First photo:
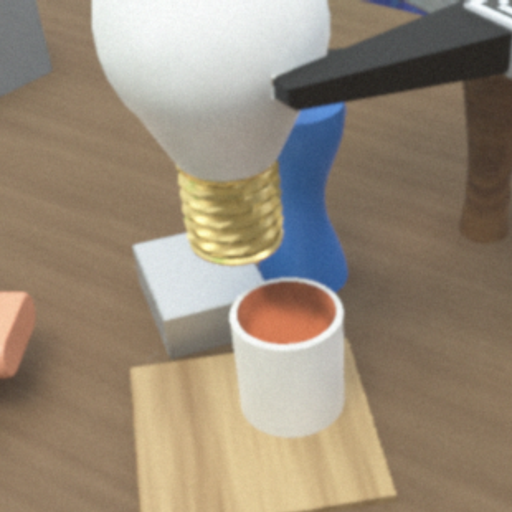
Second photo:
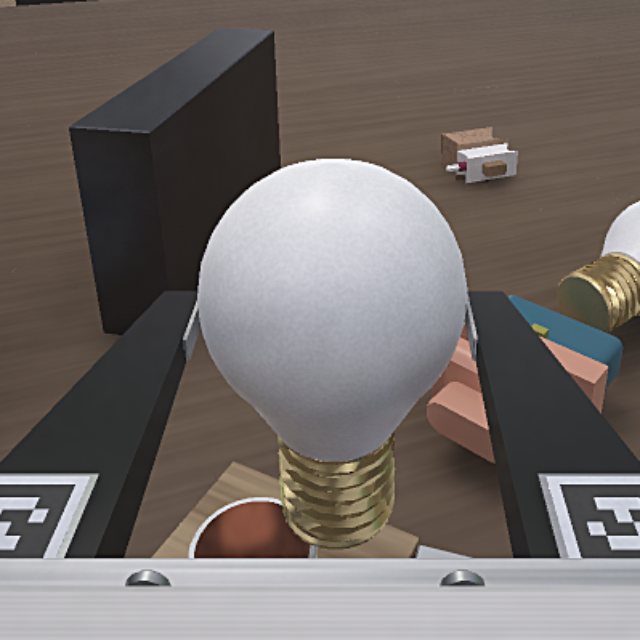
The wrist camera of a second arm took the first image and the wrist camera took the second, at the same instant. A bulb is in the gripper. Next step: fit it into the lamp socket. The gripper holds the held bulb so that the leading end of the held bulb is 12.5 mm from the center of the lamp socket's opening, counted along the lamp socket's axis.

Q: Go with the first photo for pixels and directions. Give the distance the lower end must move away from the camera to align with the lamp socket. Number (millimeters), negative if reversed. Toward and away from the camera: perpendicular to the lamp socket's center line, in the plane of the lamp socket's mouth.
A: -16.5
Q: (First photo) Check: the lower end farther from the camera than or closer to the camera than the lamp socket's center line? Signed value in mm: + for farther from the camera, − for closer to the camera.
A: +16.5
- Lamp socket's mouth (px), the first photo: (286, 311)
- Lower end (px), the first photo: (236, 239)
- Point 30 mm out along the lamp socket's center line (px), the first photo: (279, 215)
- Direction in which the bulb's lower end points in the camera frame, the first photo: [0.01, 0.70, 0.71]
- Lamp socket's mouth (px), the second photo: (252, 547)
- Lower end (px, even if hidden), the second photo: (337, 503)
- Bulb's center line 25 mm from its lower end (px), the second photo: (336, 418)
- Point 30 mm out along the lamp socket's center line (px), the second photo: (244, 450)
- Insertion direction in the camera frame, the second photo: [0.00, 0.92, 0.40]
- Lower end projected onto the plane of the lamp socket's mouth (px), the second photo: (338, 542)
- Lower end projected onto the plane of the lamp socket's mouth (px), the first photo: (240, 277)
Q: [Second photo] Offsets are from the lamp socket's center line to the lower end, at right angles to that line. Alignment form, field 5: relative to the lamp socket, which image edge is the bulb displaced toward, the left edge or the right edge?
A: Right edge
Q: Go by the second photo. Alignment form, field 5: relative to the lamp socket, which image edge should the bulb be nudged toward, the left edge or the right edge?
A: Left edge
